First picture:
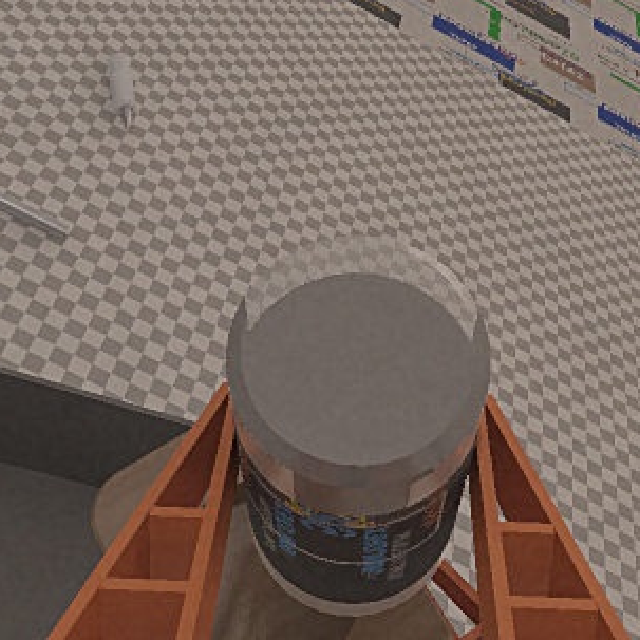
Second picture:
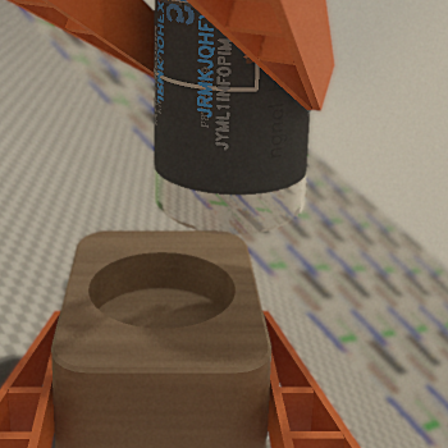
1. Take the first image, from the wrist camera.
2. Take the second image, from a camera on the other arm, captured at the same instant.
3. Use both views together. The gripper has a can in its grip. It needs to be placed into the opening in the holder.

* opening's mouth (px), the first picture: [267, 575]
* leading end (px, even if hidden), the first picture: [352, 510]
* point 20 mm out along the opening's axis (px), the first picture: [262, 542]
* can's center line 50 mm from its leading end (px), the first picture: [357, 392]
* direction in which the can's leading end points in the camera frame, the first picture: [-0.02, 0.62, 0.78]
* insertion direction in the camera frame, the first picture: [-0.02, 0.62, 0.78]
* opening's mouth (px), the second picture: [162, 286]
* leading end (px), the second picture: [228, 205]
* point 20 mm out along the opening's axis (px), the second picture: [162, 208]
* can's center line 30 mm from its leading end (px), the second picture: [232, 75]
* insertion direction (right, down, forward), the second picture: [-0.01, 0.97, 0.26]
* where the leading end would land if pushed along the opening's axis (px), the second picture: [225, 296]
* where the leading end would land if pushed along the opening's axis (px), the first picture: [350, 550]
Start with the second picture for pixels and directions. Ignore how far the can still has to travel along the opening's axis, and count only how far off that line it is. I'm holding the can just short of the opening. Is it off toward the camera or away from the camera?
It's off toward the camera.
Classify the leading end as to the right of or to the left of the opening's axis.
right
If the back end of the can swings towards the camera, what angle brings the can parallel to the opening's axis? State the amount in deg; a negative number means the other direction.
0
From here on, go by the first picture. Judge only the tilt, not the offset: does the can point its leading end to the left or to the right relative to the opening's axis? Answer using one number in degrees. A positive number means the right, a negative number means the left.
0
